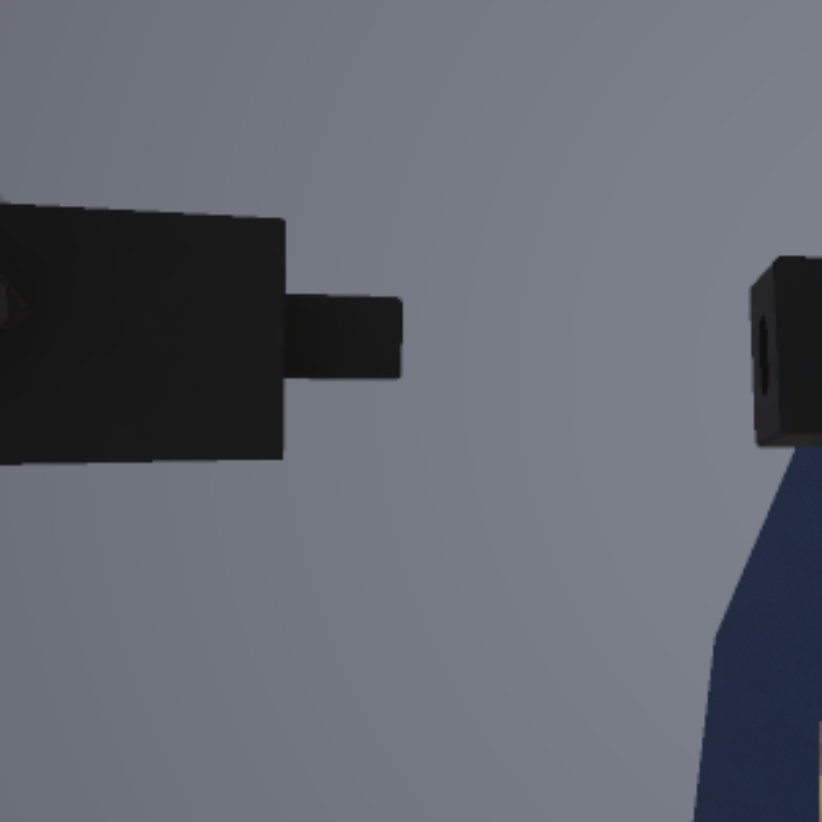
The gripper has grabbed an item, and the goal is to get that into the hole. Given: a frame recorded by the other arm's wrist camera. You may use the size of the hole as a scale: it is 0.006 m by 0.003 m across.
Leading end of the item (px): (401, 338)
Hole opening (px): (763, 355)
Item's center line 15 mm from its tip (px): (117, 333)
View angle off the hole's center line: 78 degrees
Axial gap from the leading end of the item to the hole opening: 24 mm
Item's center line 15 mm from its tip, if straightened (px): (122, 337)
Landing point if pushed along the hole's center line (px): (773, 338)
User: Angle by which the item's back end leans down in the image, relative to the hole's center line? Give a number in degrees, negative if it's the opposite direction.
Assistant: -1
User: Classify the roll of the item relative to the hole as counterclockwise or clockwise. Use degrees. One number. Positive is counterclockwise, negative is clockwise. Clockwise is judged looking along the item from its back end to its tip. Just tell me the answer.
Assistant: -12
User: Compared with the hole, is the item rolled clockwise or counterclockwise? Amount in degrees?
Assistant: Clockwise, 12 degrees
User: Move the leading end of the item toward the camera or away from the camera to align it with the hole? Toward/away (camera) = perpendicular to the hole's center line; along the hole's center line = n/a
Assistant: Away
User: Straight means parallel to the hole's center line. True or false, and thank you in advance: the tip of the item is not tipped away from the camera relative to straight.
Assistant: False
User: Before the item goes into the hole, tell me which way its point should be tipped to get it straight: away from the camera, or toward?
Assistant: Toward
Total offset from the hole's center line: 3 mm
